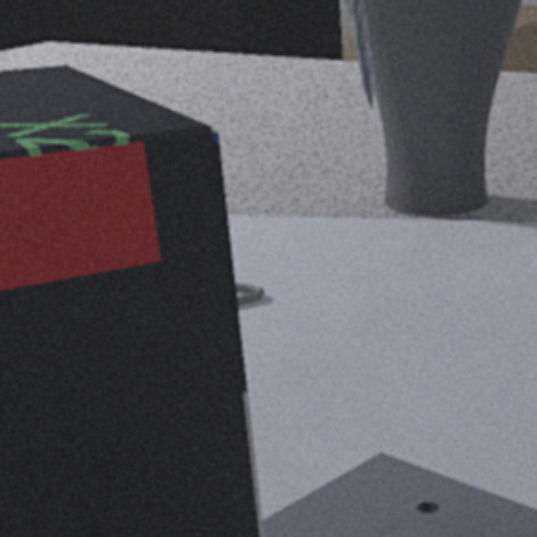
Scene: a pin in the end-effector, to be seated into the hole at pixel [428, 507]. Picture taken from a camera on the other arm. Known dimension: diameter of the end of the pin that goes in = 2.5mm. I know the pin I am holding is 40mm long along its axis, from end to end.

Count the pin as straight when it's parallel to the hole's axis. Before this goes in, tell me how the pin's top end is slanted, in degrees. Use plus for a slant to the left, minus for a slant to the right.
+6°

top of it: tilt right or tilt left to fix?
right

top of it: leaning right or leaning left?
left

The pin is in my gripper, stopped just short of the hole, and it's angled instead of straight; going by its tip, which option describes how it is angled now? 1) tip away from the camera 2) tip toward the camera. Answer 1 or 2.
2

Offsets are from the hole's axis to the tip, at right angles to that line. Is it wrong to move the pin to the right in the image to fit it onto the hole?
No

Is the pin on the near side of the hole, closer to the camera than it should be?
No

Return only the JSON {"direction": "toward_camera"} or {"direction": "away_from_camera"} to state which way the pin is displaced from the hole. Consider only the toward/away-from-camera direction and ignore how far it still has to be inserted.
{"direction": "away_from_camera"}

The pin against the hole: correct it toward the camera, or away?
toward the camera
